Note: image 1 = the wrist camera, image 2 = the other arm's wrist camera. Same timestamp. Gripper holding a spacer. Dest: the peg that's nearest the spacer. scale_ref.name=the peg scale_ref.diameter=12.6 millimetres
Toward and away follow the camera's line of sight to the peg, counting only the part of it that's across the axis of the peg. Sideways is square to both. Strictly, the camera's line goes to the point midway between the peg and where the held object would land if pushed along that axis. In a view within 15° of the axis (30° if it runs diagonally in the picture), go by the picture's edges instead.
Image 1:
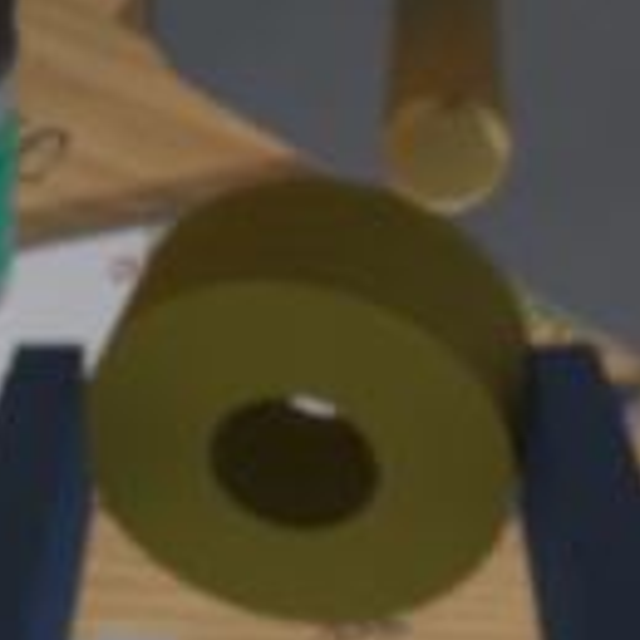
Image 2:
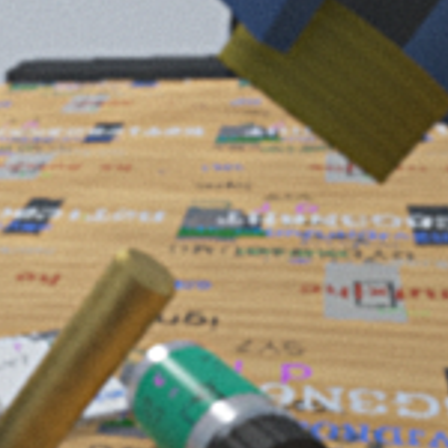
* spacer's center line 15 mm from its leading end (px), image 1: (293,463)
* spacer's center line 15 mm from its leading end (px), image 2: (364,40)
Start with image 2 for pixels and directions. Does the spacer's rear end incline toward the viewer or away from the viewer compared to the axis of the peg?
away
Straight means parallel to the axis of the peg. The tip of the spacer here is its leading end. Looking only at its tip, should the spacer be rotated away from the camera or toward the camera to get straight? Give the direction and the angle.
Away from the camera, 8°
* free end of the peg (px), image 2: (151,266)
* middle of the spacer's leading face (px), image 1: (329,350)
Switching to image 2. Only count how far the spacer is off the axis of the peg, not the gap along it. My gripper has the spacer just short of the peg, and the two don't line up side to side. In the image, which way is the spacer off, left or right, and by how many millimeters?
Right, 4.9 mm
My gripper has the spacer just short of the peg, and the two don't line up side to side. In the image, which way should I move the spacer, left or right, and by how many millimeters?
Left, 4.9 mm
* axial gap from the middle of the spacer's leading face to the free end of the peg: 31.0 mm
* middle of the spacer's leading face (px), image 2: (297,121)
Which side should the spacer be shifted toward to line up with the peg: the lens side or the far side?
the lens side
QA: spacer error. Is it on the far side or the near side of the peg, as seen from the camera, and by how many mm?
Far side, 8.4 mm
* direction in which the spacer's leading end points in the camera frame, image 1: [0.20, -0.40, 0.90]
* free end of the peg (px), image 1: (445,158)
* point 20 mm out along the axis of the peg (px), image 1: (443,259)
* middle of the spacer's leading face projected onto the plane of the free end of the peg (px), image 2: (183,271)
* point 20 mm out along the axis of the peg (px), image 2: (224,168)
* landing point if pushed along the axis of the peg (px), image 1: (349,182)
